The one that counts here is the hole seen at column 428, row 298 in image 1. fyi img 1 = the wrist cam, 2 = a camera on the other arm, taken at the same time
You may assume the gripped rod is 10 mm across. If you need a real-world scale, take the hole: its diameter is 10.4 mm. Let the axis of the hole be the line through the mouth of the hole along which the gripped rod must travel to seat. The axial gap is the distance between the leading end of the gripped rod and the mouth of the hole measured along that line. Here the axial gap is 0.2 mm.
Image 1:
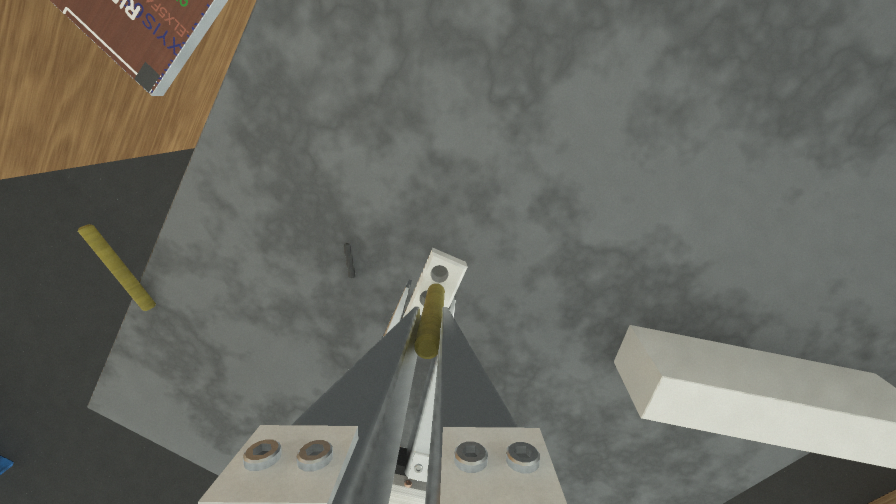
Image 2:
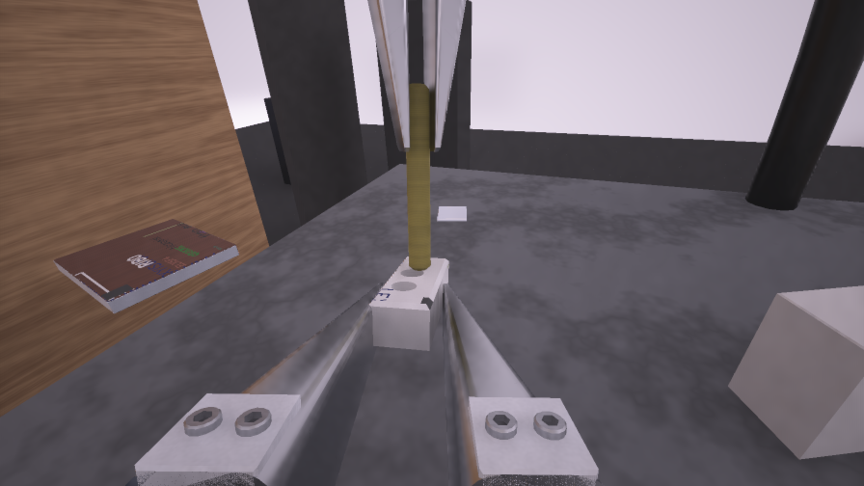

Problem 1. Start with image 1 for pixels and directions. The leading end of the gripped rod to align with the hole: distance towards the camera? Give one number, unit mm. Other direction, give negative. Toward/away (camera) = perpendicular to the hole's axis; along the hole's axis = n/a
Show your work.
Image 1: leading end at [436, 290], hole at [428, 298]
Image 2: leading end at [419, 268], hole at [412, 272]
Let g be the gap along the axis, d the offset away from image 1's camera, and s the offset to the right in image 1
s ≈ 4.0 mm
In image 1 it looks -5.1 mm out along the axis: 0.29 g + 0.96 d - 0.03 s = -5.1
In image 2 it looks 2.1 mm out along the axis: 0.94 g - 0.33 d + 0.03 s = 2.1
Solving: g = 0.3 mm, d = -5.3 mm
Answer: -5.3
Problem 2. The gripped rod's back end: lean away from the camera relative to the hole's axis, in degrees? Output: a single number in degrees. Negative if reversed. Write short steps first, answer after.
If it were straight, the gripped rod would be seen about 15° from end-on
It's seen about 16° from end-on
Its back end leans 16 - 15 = 1° away from the camera, so its leading end points towards the camera
Answer: 1
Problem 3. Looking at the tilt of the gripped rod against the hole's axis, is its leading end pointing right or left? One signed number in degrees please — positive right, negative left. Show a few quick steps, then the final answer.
Leading end at [436, 290]
50 mm back along its center line: [431, 321]
If it were straight, that would be at [433, 320]
The difference has a component of 2.4 px left
At about 2.24 px/mm, that's 2.4 / 2.24 = 1.1 mm
Its back end leans asin(1.1 / 50) = 1° that way, so its leading end points right
Answer: 1
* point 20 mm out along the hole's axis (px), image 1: [426, 309]
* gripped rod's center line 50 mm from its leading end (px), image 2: [418, 156]
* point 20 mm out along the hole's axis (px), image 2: [412, 228]
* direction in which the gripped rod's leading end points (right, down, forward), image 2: [0.00, 0.96, 0.26]
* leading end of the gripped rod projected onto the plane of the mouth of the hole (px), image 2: [419, 268]
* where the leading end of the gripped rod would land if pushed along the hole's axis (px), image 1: [436, 290]
